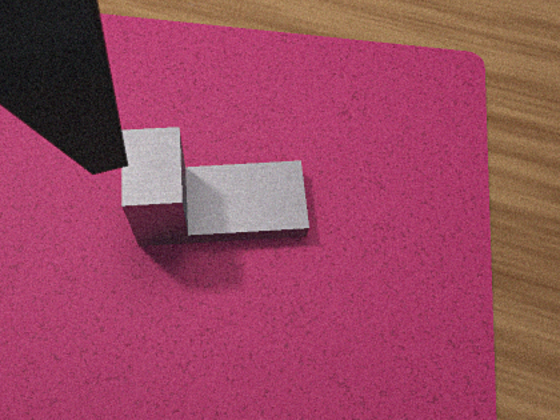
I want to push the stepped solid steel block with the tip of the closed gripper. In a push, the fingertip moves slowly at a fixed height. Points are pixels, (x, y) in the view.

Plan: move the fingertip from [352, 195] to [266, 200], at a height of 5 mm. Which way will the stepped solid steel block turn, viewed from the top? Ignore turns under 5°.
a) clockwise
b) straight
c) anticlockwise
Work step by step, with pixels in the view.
In the view, it goes mostly left.
The center of mass is at [189, 194]. Projected to the push's height, it's at [190, 204].
The push's line passes through the center of mass.
Pushing left, through the center of mass, slides it with almost no turn.
Answer: b
